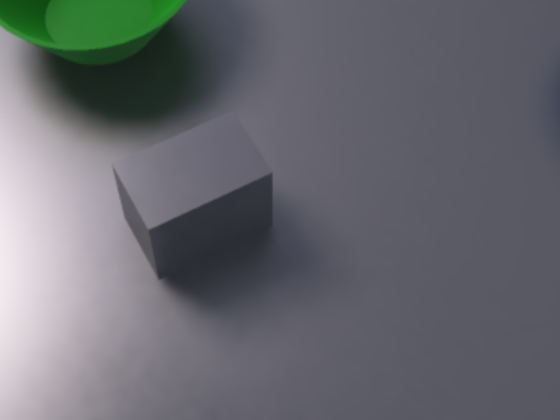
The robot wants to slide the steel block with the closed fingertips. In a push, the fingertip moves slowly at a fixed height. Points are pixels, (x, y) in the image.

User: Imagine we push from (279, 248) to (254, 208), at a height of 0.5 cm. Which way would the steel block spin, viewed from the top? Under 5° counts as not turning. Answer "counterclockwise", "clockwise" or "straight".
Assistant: counterclockwise
